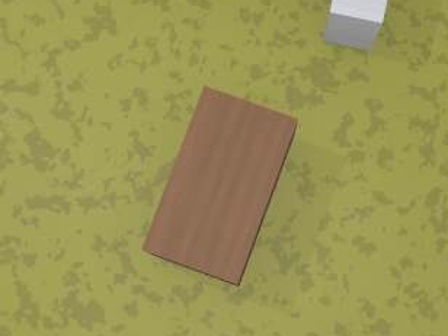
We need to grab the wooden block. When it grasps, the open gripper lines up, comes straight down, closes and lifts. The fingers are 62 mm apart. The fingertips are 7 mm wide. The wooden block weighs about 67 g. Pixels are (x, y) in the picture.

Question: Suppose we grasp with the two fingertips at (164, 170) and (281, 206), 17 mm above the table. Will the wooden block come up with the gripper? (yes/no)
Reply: yes
